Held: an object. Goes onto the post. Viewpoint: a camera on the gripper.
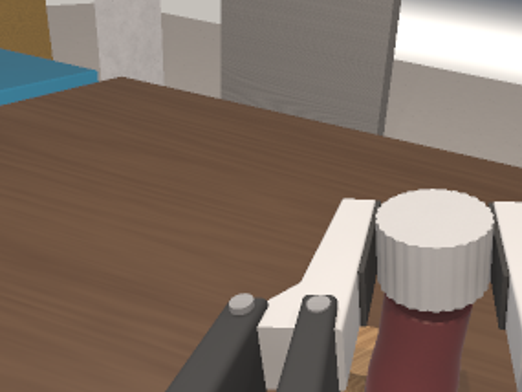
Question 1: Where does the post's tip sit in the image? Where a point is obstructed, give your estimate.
(429, 291)

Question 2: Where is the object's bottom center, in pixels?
(433, 273)

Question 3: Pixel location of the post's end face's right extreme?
(471, 300)

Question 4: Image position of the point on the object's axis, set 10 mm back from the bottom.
(434, 243)

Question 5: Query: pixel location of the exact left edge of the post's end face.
(387, 282)

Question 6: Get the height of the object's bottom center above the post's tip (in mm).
6

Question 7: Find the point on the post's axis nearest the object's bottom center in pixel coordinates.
(433, 273)

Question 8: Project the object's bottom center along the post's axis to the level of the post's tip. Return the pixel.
(430, 291)

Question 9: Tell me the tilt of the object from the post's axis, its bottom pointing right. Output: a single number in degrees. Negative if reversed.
8

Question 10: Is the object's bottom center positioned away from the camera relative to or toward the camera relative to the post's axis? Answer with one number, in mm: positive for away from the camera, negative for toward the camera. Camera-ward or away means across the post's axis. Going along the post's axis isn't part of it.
0
